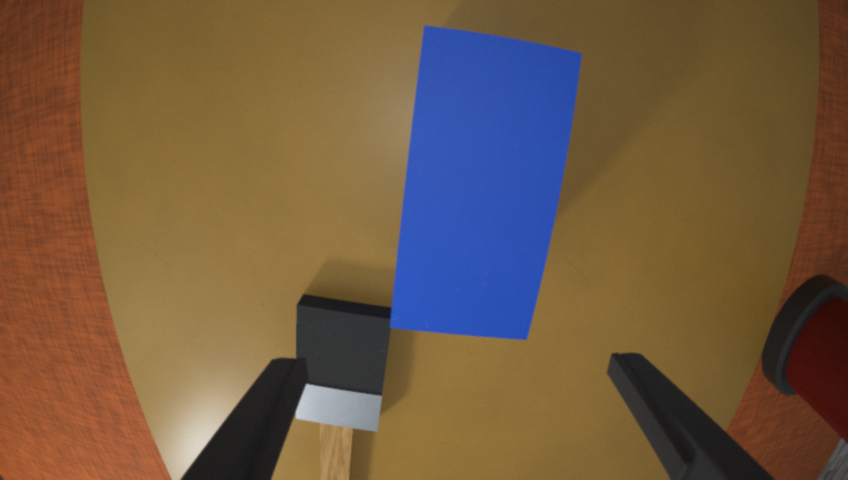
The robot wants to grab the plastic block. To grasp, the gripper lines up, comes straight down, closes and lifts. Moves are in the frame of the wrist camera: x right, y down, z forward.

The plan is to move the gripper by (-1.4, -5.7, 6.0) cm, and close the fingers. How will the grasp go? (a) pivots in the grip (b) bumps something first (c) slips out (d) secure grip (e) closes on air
b
